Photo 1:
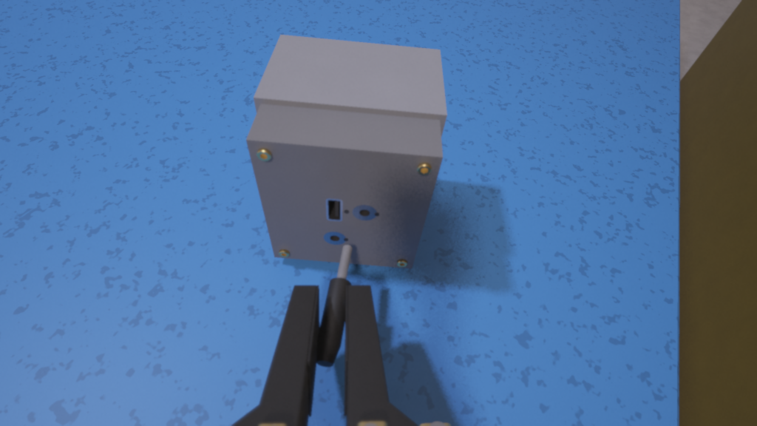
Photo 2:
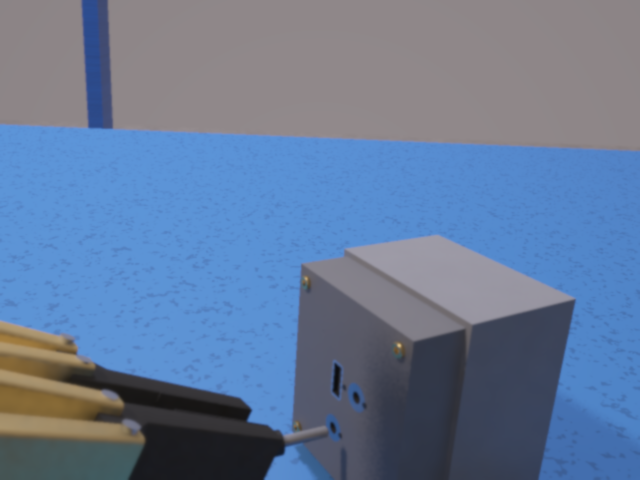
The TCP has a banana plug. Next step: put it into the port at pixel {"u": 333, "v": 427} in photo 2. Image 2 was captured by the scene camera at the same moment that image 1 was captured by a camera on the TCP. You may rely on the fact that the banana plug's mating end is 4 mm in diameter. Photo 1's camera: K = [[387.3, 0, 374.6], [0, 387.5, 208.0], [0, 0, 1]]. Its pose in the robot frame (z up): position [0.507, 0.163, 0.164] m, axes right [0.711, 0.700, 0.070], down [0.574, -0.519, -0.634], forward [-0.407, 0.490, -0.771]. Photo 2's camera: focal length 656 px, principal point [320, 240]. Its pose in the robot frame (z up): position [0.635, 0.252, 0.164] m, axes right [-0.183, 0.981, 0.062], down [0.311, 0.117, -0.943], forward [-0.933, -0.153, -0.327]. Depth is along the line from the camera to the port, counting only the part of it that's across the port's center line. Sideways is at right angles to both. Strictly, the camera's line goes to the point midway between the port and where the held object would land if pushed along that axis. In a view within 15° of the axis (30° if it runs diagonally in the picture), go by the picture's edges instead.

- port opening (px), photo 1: [334, 238]
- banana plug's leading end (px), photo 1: [347, 246]
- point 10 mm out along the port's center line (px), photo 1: [332, 257]
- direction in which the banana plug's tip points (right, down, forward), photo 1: [0.11, -0.74, 0.66]
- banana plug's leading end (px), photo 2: [326, 431]
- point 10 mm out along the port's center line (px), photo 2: [309, 435]
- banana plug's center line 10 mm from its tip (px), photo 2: [301, 437]
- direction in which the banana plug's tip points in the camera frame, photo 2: [0.88, -0.07, 0.46]
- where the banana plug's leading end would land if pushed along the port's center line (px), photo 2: [343, 426]
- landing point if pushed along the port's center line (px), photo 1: [349, 233]
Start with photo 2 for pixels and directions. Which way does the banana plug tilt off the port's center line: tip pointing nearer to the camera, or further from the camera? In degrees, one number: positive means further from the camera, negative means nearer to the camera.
-2
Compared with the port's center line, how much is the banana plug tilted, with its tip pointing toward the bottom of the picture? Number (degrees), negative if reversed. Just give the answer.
4
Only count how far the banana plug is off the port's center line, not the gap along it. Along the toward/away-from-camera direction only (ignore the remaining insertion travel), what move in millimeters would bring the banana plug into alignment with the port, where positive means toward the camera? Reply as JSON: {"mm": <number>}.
{"mm": -7.9}
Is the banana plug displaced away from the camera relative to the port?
No
